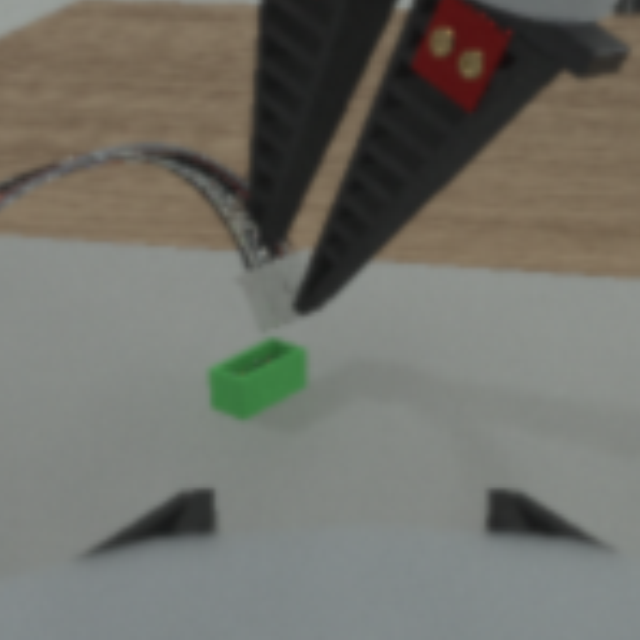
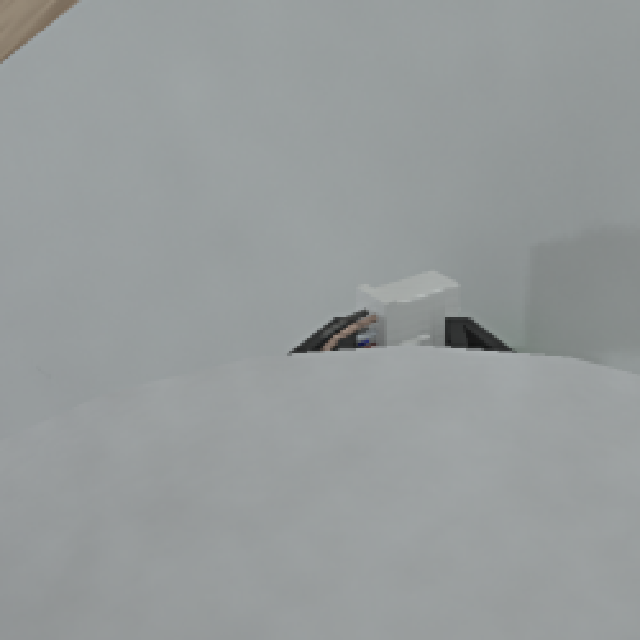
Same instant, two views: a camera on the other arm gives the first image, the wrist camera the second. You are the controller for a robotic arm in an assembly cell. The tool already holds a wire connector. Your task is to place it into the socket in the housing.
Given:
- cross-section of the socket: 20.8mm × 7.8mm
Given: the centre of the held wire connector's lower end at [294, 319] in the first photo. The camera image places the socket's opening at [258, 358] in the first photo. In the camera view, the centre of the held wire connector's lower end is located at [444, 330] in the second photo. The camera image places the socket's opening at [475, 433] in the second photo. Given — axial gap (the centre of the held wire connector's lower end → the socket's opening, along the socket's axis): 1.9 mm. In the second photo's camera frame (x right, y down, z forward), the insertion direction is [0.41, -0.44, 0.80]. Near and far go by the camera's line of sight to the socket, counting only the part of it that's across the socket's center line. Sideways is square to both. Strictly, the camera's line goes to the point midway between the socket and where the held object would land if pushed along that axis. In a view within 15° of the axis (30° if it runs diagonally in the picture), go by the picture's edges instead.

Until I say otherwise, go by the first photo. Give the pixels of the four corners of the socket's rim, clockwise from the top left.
[218, 368], [273, 341], [296, 349], [241, 377]
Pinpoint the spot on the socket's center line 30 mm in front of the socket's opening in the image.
[253, 240]
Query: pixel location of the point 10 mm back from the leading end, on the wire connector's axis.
[280, 283]
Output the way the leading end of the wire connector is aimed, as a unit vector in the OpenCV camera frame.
[0.36, 0.90, 0.25]
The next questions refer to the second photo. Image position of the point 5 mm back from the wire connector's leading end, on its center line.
[422, 338]
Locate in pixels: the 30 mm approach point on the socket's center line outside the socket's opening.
[410, 533]
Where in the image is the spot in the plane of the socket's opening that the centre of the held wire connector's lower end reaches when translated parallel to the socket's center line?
[448, 325]
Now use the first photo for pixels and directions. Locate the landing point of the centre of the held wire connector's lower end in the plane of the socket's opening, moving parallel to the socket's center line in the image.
[294, 326]
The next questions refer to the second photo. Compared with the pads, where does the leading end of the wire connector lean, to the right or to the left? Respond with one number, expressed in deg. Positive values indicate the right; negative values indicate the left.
52
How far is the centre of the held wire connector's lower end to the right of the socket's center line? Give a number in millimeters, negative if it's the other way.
-15.3
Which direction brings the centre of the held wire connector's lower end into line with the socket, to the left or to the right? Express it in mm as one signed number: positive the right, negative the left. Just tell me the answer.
15.3
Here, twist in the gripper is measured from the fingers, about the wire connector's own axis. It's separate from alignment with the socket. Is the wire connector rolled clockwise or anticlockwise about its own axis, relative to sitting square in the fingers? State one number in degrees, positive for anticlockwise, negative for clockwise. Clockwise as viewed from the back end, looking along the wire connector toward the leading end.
-1
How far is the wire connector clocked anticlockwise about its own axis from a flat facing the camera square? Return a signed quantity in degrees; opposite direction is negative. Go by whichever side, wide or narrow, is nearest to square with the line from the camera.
-34
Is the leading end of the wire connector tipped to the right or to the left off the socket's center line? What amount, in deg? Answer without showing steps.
25° right
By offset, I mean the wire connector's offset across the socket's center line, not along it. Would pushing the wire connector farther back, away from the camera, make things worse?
No
